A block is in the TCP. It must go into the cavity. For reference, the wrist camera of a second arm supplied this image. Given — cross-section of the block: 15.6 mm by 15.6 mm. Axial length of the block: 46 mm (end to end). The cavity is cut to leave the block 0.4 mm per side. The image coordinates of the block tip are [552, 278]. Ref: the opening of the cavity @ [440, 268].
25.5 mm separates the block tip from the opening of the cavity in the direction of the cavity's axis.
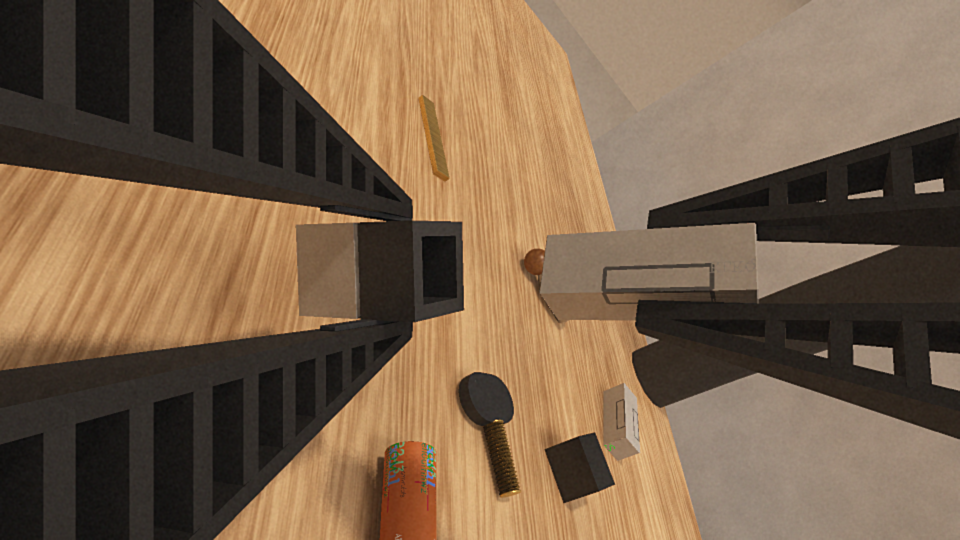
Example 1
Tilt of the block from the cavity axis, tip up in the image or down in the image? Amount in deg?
Down, 2.4°
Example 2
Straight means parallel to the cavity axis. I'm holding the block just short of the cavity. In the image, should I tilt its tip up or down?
Up
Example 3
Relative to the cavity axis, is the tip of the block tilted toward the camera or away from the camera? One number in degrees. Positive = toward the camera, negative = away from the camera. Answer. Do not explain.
3.3
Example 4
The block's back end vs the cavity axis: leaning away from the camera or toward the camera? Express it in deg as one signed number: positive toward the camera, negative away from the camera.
-3.3
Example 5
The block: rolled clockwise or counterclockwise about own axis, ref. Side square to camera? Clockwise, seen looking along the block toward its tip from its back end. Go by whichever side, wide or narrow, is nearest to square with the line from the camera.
Clockwise
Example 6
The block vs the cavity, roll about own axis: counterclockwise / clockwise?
Clockwise
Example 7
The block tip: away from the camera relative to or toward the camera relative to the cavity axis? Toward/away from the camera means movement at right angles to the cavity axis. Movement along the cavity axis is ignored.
Away
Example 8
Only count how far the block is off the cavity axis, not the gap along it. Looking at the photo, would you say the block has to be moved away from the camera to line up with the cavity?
No
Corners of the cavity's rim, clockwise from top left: [421, 236], [455, 235], [457, 297], [423, 304]
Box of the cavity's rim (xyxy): [421, 235, 457, 304]
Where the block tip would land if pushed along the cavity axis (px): [461, 277]
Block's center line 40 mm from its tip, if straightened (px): [727, 281]
